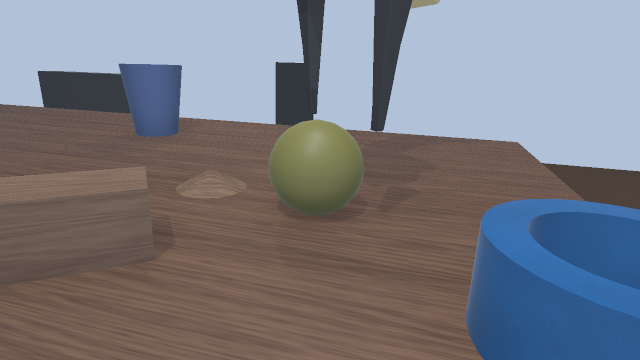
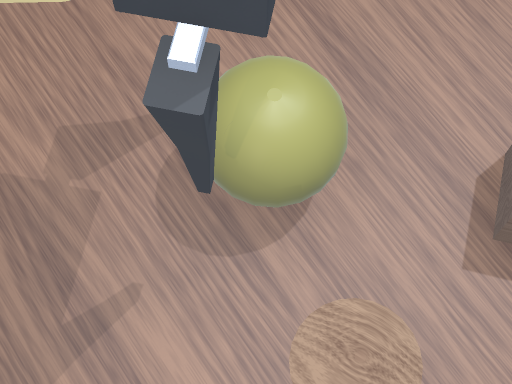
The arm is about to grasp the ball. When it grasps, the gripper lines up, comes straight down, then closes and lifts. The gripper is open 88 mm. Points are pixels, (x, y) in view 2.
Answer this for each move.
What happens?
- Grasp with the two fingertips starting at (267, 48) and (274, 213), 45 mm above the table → It's held firmly, and lifts cleanly.
